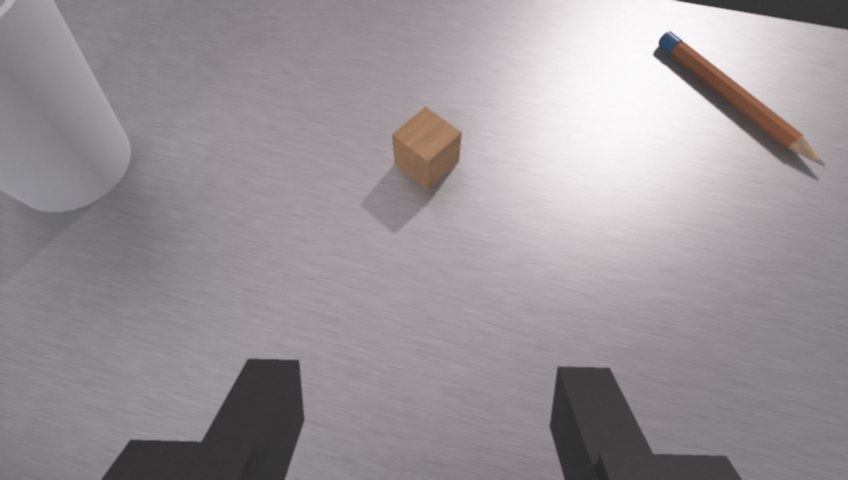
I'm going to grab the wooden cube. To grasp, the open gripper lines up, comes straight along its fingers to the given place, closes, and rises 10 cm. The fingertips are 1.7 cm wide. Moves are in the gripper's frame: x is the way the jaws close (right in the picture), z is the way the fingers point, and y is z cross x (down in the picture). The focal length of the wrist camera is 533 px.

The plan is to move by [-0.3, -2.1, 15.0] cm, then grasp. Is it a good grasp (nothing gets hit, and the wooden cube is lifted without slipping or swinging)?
Yes
